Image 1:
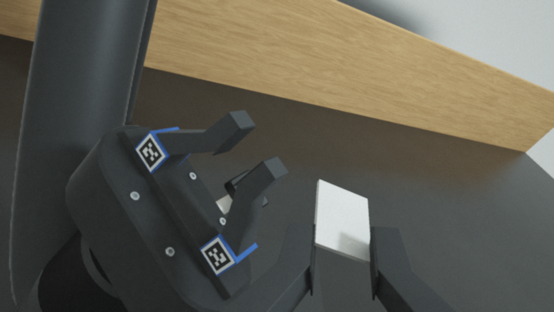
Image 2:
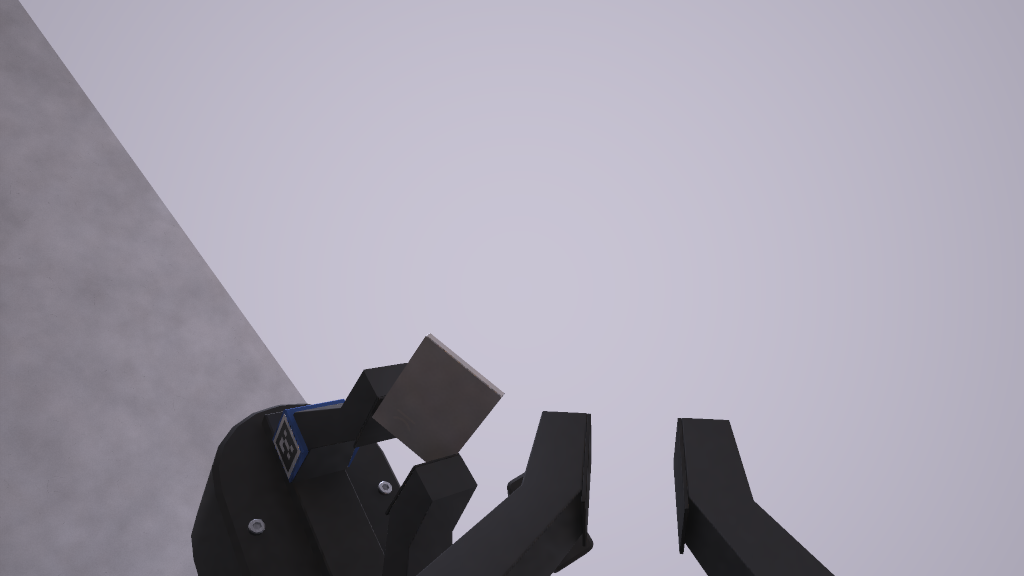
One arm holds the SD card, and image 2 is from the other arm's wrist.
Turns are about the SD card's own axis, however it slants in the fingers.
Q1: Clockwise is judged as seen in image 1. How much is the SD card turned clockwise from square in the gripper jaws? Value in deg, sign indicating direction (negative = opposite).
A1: 29

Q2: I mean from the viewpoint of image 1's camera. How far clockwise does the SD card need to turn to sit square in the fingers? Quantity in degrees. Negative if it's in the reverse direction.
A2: -29

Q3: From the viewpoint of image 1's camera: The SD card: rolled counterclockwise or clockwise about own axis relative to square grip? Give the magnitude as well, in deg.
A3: 29° clockwise

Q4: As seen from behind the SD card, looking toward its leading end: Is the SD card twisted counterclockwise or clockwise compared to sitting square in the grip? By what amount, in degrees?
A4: 29° clockwise
